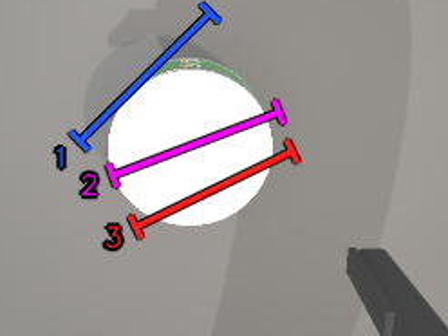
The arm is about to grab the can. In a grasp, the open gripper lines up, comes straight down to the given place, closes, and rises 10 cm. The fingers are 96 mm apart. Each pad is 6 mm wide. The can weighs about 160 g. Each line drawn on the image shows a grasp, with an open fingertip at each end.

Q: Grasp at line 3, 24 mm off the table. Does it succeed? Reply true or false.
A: false
